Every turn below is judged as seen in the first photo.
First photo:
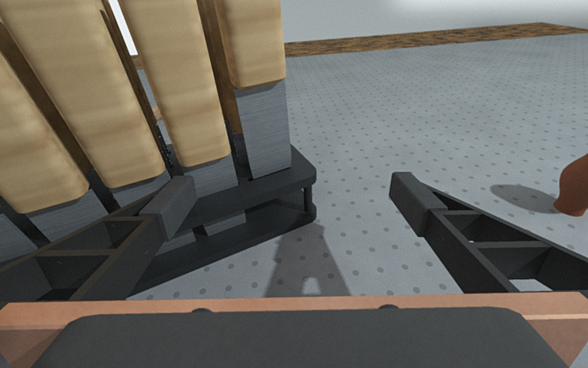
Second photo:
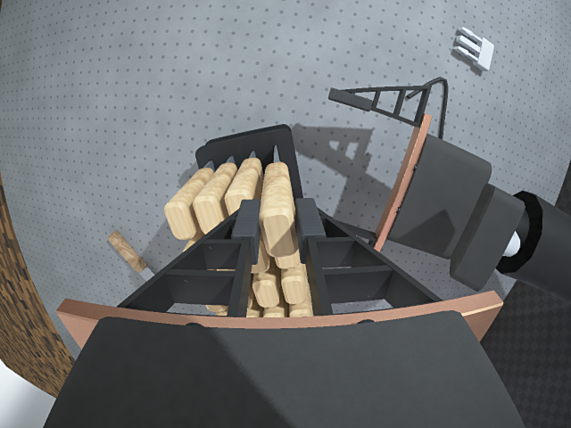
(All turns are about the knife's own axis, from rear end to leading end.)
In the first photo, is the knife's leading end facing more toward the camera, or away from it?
away
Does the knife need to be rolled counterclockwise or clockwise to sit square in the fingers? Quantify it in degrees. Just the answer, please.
10° clockwise
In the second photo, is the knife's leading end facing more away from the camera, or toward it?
away
